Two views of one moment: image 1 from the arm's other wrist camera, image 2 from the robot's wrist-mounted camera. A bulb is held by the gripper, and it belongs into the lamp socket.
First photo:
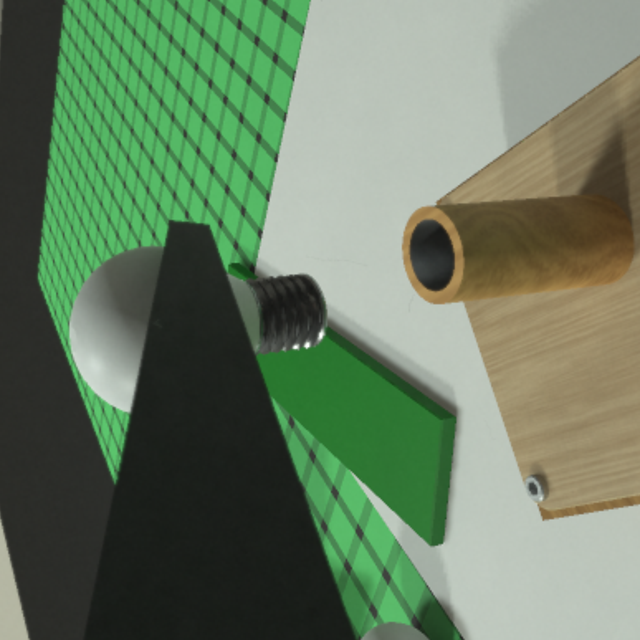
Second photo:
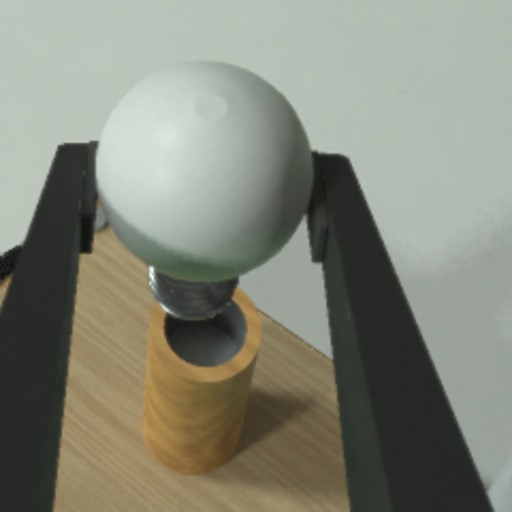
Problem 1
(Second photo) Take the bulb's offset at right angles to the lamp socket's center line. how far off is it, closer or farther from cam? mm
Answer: closer, 8 mm

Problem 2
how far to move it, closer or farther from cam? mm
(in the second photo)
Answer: farther, 8 mm

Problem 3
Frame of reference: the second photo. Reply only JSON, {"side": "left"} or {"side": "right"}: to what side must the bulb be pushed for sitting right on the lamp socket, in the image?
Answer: {"side": "right"}

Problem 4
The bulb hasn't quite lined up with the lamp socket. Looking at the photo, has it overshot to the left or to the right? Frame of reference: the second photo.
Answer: It has overshot to the left.

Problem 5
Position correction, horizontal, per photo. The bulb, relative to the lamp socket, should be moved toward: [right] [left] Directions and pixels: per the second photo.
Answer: Right
